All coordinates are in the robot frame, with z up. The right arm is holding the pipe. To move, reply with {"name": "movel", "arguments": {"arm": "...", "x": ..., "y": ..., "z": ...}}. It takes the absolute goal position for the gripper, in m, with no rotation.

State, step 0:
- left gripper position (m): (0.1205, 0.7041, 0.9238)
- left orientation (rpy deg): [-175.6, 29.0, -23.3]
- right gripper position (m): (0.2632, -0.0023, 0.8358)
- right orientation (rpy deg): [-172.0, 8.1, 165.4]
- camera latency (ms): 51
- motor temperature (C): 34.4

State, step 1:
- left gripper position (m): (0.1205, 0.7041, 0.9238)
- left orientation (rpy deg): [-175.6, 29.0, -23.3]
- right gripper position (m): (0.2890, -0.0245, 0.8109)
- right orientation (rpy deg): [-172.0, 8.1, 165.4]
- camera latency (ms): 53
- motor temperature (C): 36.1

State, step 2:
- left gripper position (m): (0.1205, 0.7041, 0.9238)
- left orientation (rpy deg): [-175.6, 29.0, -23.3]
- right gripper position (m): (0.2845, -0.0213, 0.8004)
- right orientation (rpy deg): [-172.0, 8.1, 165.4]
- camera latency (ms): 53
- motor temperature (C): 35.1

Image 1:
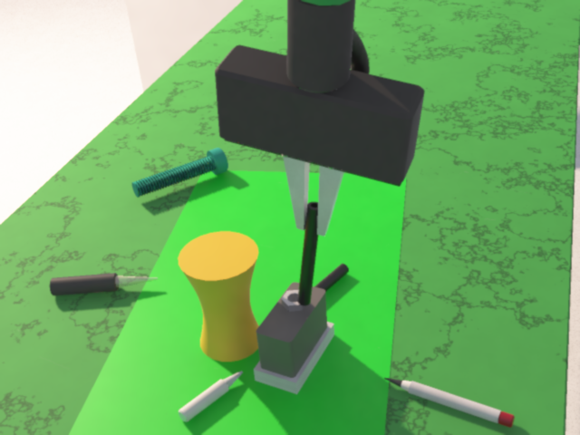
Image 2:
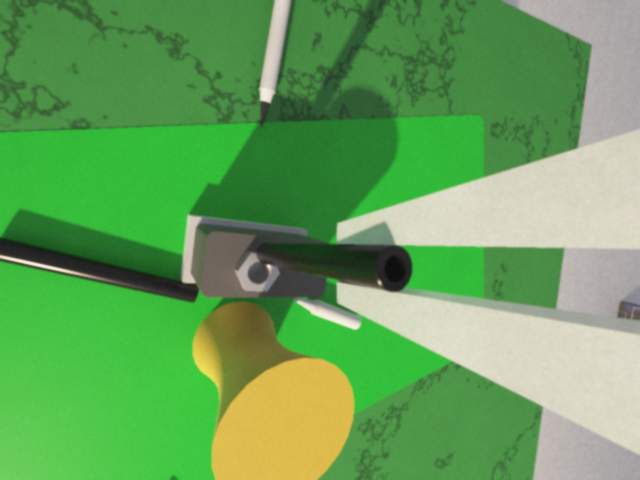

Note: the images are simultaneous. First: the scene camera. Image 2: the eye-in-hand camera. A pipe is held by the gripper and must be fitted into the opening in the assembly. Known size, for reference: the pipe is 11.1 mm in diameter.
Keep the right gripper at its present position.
{"name": "movel", "arguments": {"arm": "right", "x": 0.2845, "y": -0.0213, "z": 0.8004}}
